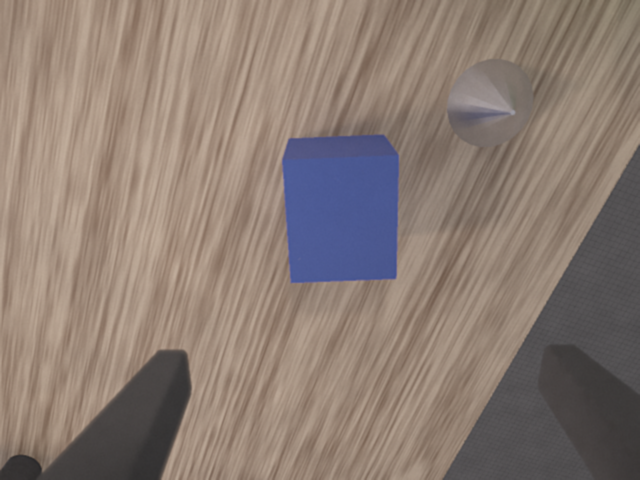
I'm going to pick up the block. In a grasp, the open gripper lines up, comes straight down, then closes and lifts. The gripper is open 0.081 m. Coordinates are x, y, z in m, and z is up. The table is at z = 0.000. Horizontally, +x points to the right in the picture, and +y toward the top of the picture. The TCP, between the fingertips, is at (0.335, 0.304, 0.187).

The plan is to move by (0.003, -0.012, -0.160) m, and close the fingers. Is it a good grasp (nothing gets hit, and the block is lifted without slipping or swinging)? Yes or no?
Yes

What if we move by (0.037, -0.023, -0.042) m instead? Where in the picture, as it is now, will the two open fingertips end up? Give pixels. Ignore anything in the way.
(340, 347) and (586, 344)

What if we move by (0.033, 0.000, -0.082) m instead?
(326, 238) and (536, 236)

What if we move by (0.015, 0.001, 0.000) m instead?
(255, 368) and (606, 363)

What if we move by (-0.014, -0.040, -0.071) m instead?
(207, 342) and (412, 339)

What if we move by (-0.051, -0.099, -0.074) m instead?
(138, 452) and (319, 449)

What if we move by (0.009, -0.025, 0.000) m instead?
(234, 452) and (559, 448)
